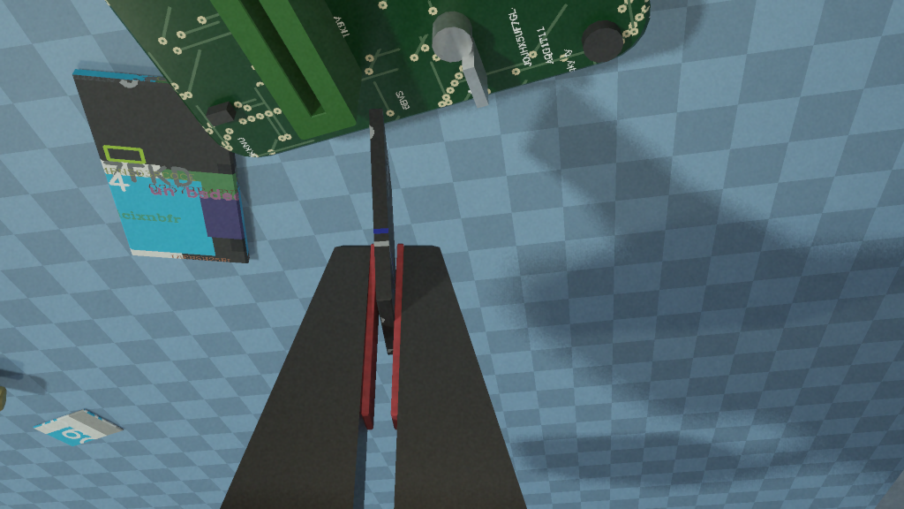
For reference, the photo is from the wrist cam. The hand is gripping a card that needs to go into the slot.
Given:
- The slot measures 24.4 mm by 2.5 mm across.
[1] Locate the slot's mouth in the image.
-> (282, 55)

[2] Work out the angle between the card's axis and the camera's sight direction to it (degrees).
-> 56°

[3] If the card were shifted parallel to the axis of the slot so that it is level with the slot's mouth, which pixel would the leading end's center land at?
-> (382, 135)

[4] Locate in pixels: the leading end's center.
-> (381, 151)

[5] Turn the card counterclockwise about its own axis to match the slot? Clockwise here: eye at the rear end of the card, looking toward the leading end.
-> yes

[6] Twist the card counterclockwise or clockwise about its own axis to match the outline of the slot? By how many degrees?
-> counterclockwise, 19°

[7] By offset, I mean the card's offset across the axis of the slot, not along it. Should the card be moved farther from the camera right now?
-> No

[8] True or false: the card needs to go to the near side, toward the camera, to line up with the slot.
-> True

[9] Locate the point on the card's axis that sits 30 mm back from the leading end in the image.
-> (388, 317)

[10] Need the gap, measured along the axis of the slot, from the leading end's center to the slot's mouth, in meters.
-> 0.0043 m

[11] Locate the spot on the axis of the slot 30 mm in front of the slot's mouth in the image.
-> (249, 192)

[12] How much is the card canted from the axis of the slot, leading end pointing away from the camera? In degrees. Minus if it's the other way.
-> -13

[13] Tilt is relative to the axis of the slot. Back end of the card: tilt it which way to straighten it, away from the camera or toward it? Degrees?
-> Toward the camera, 13°

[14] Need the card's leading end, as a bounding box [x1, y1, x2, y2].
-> [368, 107, 391, 188]

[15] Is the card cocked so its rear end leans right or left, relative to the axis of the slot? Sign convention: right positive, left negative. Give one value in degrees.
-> +8
